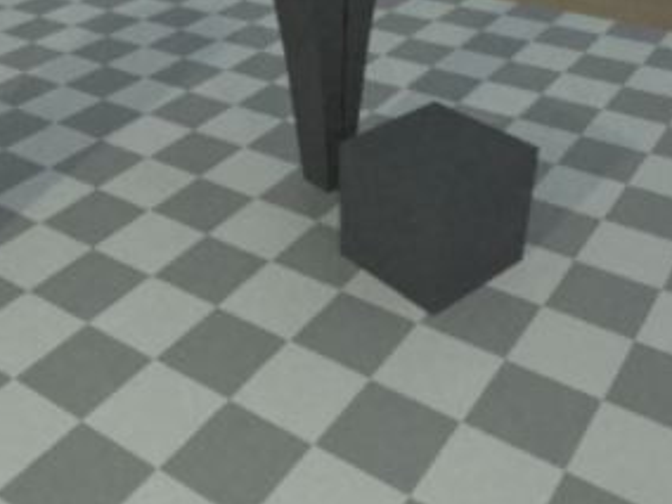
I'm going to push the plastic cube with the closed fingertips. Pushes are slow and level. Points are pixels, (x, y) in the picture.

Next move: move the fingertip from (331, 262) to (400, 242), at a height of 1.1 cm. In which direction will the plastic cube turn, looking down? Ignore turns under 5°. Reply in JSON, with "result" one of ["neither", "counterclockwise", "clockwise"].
{"result": "neither"}

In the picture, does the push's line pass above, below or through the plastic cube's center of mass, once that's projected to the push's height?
Through it

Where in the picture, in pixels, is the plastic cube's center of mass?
(434, 203)
